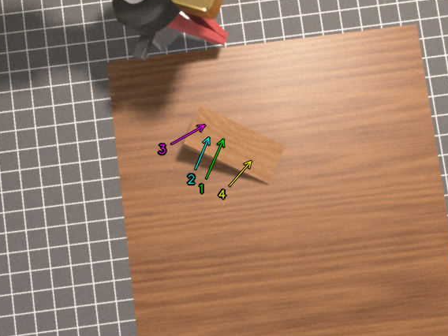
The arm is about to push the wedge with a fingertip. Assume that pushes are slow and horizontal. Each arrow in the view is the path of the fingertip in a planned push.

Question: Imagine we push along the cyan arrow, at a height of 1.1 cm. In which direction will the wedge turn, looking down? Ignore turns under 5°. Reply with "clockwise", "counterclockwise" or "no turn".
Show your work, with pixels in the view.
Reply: The push goes from (195, 169) to (208, 137).
In the view, it goes mostly up.
The center of mass is at (222, 140).
The push's line passes left of the center of mass.
Pushing up, left of the center of mass, turns it clockwise.
Answer: clockwise
